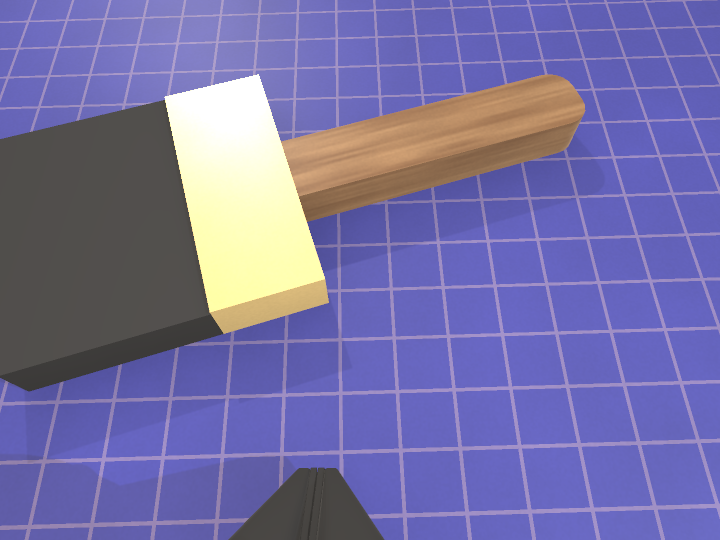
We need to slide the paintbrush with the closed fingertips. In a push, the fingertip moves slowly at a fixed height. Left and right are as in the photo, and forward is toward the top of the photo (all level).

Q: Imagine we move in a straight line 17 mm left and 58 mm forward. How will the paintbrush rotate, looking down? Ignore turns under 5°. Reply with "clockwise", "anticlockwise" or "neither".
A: neither
